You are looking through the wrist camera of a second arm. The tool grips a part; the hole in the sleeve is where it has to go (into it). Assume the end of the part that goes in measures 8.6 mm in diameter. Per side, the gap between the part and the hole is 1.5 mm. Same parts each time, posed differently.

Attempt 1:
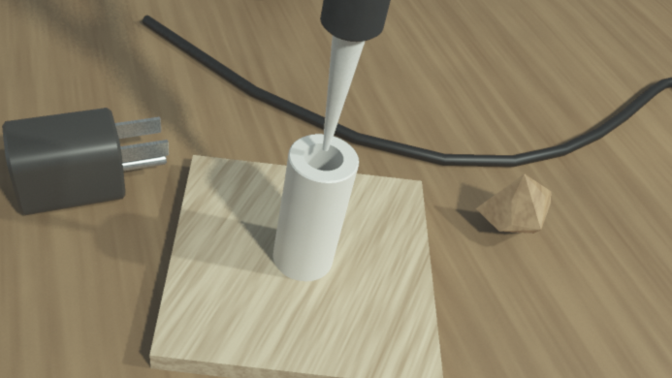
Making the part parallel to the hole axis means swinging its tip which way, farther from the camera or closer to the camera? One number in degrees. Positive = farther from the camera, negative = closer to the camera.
0
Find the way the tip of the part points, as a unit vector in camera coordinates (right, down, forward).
[-0.07, 0.65, 0.76]

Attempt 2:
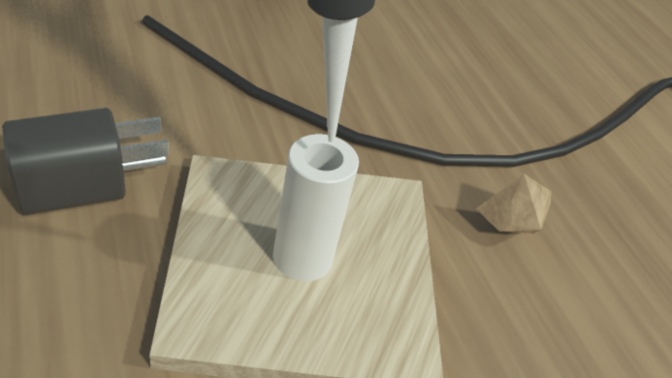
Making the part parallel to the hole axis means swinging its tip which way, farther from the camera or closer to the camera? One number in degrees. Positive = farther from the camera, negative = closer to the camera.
+1
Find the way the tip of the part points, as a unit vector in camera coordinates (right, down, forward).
[0.03, 0.67, 0.74]

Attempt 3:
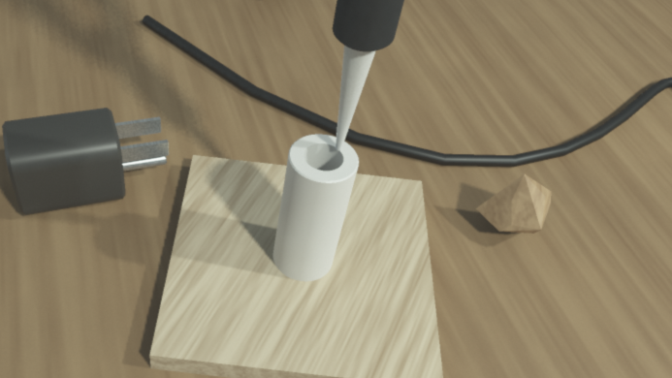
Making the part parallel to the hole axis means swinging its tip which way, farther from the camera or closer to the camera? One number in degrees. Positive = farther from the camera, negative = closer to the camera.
-4
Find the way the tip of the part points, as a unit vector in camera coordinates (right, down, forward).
[-0.05, 0.60, 0.80]

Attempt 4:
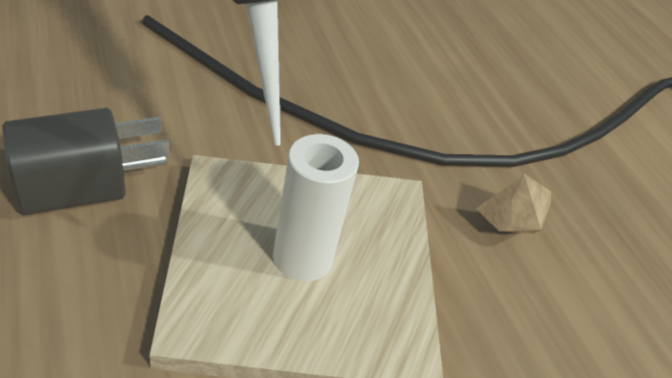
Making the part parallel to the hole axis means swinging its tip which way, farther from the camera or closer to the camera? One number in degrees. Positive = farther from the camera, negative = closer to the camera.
+26
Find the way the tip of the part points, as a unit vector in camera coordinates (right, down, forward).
[0.12, 0.92, 0.36]
